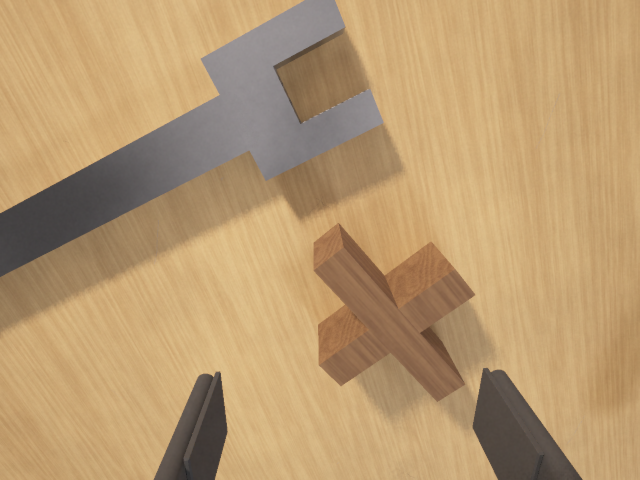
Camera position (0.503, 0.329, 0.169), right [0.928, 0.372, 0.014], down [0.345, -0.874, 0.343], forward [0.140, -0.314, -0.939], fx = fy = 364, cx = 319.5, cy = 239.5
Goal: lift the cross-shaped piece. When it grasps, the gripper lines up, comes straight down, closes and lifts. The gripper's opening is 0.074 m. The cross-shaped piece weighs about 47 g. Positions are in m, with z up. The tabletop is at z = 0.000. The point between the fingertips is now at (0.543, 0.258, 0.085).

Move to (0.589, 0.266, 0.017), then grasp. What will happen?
A finger hits the cross-shaped piece on the way in.
